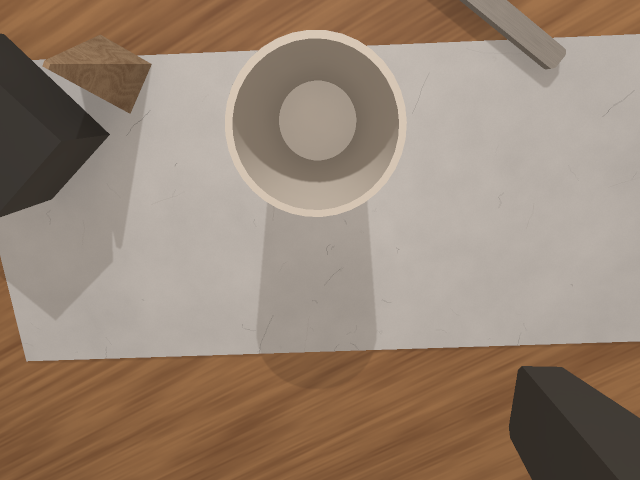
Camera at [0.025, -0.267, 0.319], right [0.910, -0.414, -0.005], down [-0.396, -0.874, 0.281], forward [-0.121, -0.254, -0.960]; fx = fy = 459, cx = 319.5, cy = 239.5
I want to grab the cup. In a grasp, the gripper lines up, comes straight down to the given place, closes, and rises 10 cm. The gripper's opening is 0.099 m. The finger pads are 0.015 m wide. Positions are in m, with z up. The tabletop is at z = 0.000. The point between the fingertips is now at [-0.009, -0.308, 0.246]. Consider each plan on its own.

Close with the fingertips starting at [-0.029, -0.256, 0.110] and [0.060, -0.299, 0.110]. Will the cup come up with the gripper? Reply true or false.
false

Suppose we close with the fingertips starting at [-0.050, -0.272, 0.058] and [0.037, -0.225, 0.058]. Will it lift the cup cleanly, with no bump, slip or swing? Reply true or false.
false

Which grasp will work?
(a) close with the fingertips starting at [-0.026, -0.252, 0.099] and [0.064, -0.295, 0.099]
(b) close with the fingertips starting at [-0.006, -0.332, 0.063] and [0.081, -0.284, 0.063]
(a)

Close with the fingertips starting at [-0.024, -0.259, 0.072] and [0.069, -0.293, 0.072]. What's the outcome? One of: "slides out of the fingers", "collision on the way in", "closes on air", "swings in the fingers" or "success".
success

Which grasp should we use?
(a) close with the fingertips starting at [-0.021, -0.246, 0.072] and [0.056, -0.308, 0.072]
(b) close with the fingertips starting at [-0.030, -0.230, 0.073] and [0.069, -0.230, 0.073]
(a)

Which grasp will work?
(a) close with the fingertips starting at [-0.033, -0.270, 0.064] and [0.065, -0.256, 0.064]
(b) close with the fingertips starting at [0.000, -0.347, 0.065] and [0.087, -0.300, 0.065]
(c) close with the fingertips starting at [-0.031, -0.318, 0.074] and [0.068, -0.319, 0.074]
(a)

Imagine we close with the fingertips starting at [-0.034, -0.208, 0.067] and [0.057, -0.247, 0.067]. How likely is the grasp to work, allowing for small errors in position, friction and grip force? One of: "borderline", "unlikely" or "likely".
unlikely

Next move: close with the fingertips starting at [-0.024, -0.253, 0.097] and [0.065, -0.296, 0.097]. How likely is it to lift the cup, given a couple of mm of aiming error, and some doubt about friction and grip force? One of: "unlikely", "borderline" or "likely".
likely
